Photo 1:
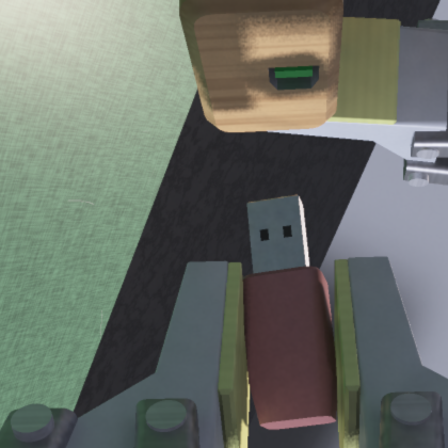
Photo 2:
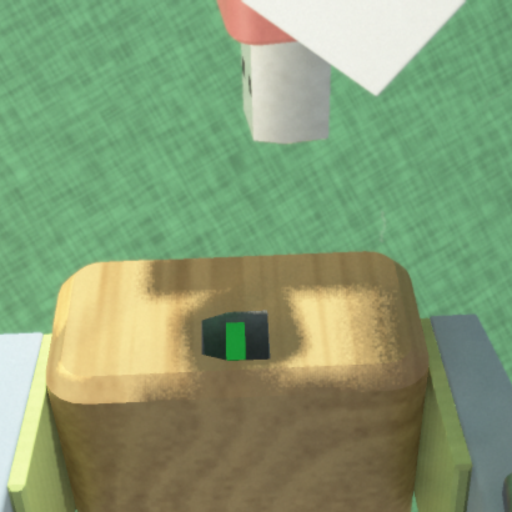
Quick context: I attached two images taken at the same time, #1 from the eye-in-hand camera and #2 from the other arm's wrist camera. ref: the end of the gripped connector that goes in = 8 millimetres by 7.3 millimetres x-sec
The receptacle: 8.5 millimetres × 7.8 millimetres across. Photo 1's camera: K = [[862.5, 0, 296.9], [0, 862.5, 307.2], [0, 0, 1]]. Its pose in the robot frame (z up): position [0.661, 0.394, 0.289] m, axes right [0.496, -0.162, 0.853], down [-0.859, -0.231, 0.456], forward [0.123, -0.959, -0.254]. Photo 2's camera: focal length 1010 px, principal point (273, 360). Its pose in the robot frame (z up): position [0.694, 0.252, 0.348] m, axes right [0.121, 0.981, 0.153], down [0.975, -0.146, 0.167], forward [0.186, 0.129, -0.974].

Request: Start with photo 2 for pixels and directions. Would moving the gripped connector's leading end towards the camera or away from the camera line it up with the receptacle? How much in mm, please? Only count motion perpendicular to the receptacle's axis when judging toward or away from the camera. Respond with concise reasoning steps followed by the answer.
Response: Photo 2: leading end at (284, 122), receptacle at (235, 335)
Photo 1: leading end at (276, 205), receptacle at (294, 78)
Let g be the gap along the axis, d the offset away from photo 2's camera, and s the offset to the right in photo 2
s ≈ 6.1 mm
In photo 2 it looks 21.2 mm out along the axis: 0.75 g + 0.67 d - 0.02 s = 21.2
In photo 1 it looks -3.7 mm across the axis (right is positive): -1.0 d + 0.02 s = -3.7
Solving: g = 25.0 mm, d = 3.8 mm
Final answer: 3.8 mm towards
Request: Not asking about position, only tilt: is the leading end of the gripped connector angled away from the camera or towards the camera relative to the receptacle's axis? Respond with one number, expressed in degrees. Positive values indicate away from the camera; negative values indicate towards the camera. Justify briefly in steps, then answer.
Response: If it were straight, the gripped connector would be seen about 60° from end-on
It's seen about 57° from end-on
Its tail end leans 60 - 57 = 3° towards the camera, so its leading end points away from the camera
Final answer: 3
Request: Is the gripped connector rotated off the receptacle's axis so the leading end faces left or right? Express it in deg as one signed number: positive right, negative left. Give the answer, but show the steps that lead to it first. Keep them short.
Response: Leading end at (284, 122)
10 mm back along its center line: (283, 30)
If it were straight, that would be at (282, 28)
The difference has a component of 0.4 px right
At about 10.63 px/mm, that's 0.4 / 10.63 = 0.0 mm
Its tail end leans asin(0.0 / 10) = 0° that way
Final answer: 0
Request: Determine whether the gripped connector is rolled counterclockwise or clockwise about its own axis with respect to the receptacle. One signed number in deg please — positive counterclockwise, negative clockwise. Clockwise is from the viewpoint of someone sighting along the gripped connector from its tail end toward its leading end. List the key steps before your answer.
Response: Across its leading end, its midline runs from (248, 126) to (319, 118)
Matched to the receptacle, that would run from (248, 123) to (320, 121)
So it's rolled about 9° counterclockwise
Final answer: 9
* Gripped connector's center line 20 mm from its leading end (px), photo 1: (289, 330)
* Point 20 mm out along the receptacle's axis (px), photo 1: (299, 188)
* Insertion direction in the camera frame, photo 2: [0.02, 0.73, 0.69]
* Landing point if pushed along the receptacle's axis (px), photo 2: (286, 312)
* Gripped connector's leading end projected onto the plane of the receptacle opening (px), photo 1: (270, 60)
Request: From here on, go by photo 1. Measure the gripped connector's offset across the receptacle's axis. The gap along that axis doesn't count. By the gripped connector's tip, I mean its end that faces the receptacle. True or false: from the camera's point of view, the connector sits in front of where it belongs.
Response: True
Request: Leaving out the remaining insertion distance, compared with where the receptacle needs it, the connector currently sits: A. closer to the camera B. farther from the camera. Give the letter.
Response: A
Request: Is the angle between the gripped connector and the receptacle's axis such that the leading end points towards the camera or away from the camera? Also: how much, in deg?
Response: 0°
